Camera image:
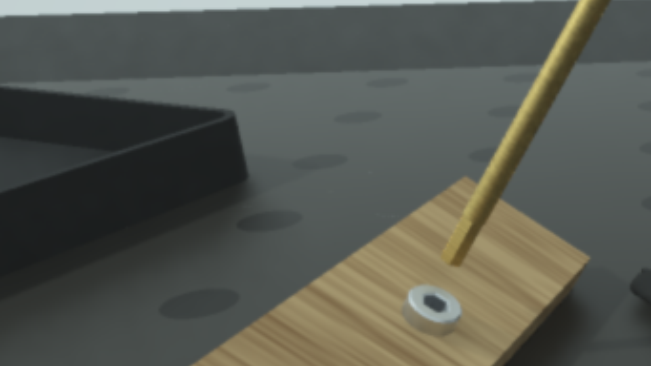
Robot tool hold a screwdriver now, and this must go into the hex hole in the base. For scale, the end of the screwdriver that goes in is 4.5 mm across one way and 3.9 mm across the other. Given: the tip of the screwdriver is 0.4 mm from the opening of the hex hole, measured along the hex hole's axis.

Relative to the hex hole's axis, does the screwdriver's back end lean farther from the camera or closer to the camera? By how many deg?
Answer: 7° farther
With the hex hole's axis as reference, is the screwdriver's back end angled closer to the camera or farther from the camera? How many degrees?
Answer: 7° farther
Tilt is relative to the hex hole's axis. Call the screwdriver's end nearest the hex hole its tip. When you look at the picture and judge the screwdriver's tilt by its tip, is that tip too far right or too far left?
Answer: The tip is too far left.
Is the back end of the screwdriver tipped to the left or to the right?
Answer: right
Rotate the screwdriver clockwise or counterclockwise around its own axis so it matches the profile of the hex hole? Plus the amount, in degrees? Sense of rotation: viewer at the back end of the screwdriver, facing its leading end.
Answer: Can't tell exactly from this view: probably between 9° clockwise and 21° counterclockwise. I'd look again from closer, or from another side.
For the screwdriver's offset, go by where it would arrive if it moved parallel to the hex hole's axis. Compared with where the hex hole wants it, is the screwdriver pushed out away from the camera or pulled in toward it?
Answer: Pushed out
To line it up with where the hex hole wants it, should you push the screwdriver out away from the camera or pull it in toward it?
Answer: Pull in
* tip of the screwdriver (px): (450, 260)
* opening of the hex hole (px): (436, 302)
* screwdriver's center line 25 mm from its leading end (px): (511, 151)
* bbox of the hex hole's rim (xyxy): [424, 293, 448, 311]
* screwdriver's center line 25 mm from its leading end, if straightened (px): (504, 155)
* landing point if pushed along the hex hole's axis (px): (449, 262)
